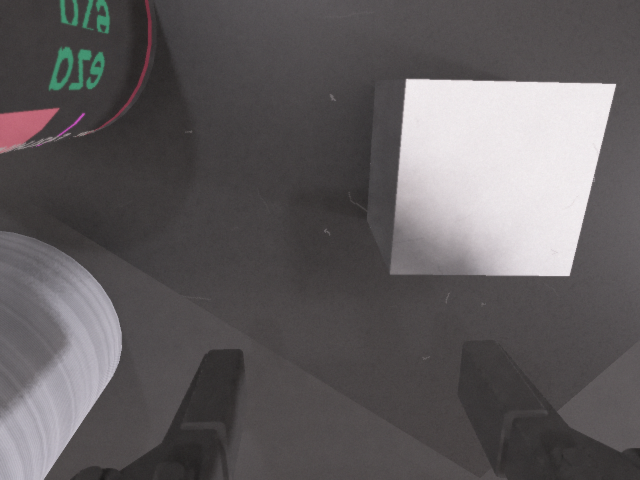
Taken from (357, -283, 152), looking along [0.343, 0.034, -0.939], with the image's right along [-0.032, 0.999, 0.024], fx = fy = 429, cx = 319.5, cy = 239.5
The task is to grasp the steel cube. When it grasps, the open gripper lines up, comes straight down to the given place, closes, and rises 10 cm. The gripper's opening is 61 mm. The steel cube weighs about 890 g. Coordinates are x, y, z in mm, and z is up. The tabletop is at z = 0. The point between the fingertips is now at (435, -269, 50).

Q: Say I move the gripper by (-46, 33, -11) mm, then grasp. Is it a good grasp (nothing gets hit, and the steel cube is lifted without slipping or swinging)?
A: Yes.
